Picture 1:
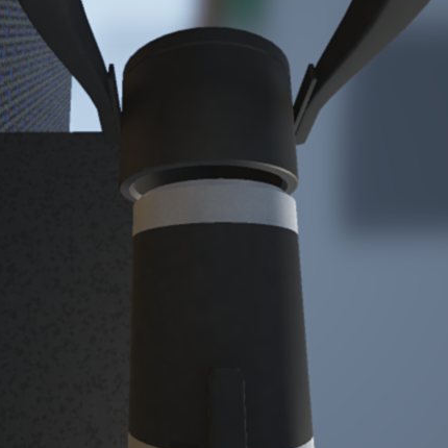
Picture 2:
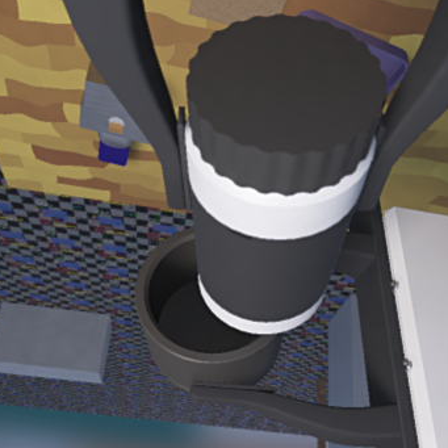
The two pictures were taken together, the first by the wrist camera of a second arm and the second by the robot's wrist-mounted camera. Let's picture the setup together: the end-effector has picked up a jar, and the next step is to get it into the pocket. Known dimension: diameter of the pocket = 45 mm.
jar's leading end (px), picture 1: (212, 201)
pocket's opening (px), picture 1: (207, 191)
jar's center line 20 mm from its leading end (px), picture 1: (214, 277)
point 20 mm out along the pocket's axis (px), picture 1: (208, 256)
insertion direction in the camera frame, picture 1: [0.00, -0.97, 0.25]
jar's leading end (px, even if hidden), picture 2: (262, 278)
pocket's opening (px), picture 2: (213, 288)
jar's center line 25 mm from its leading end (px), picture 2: (267, 235)
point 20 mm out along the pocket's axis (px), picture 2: (212, 257)
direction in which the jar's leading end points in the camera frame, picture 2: [-0.01, 0.47, 0.88]
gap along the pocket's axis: 7 mm
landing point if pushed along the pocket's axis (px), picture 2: (261, 288)
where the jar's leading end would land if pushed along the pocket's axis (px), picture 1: (212, 174)
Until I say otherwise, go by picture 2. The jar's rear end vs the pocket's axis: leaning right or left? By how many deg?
0 degrees
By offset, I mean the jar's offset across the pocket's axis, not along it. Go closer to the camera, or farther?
Closer.
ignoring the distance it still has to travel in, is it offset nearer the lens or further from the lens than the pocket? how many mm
further from the lens, 1 mm
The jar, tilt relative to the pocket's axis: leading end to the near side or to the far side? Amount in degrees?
0 degrees
